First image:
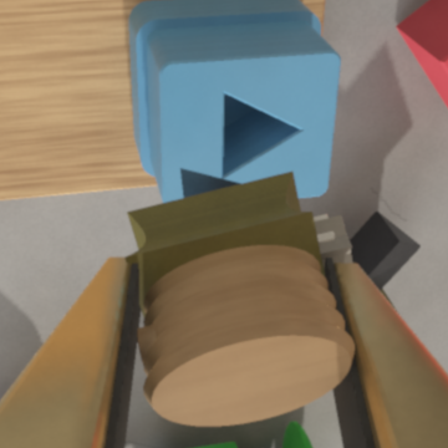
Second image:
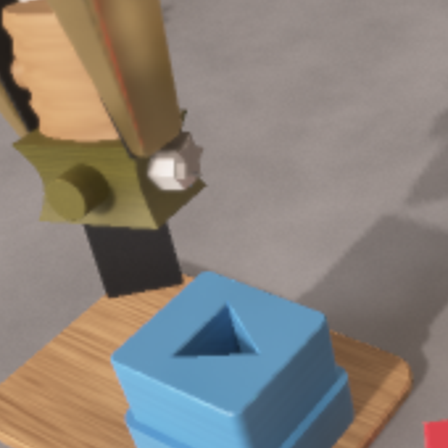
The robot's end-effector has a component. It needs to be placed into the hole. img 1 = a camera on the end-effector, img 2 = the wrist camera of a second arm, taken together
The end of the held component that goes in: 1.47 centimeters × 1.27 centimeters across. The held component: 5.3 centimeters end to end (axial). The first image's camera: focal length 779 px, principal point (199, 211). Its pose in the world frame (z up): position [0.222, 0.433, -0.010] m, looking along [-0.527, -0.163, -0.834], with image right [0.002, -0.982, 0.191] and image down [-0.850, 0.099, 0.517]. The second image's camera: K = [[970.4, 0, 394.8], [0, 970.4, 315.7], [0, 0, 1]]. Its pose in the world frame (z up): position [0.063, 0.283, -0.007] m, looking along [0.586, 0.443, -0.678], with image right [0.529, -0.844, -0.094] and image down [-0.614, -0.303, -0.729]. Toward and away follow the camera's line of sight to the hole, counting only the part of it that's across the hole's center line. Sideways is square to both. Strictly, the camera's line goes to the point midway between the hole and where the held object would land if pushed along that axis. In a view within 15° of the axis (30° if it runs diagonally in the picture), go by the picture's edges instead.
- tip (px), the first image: (213, 198)
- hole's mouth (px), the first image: (249, 134)
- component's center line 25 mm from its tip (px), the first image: (227, 265)
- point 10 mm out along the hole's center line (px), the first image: (263, 158)
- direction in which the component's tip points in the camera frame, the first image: [-0.06, -0.41, 0.91]
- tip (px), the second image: (147, 281)
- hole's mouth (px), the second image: (218, 336)
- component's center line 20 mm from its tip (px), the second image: (118, 187)
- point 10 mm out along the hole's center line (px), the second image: (207, 299)
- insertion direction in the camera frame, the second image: [0.09, 0.73, 0.68]
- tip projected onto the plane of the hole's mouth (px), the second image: (166, 335)
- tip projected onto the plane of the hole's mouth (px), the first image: (197, 160)
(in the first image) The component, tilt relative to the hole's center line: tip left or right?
right
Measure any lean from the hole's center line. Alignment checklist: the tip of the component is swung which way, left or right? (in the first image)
right
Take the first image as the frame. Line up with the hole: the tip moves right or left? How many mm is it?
11.1 mm right
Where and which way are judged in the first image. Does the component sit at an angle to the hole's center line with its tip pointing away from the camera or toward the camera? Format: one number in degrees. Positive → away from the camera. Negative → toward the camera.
10
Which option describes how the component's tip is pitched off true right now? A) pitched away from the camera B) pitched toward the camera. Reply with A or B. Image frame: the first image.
A
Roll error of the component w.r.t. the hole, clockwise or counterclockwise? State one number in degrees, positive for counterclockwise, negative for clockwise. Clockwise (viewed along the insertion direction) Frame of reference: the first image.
13
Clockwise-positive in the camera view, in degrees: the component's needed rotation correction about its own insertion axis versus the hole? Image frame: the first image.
13°
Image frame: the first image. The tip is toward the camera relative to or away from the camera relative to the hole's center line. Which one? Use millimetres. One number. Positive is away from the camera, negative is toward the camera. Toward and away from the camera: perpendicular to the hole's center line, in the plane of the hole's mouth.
0.1
